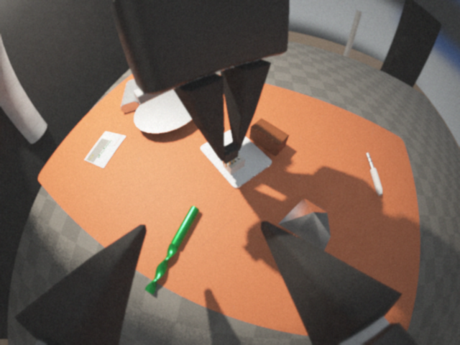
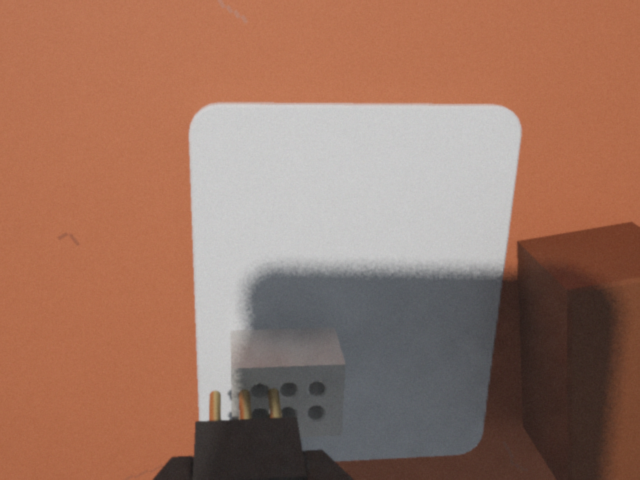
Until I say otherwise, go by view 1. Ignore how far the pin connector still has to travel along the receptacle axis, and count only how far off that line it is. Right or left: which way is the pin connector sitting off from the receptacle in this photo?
left
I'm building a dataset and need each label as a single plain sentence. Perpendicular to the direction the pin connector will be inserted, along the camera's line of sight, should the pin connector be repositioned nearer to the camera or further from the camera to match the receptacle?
It should be repositioned further from the camera.
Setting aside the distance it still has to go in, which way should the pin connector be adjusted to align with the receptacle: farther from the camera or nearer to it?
Farther
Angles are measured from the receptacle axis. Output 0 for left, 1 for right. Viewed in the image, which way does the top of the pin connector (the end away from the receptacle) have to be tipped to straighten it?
0
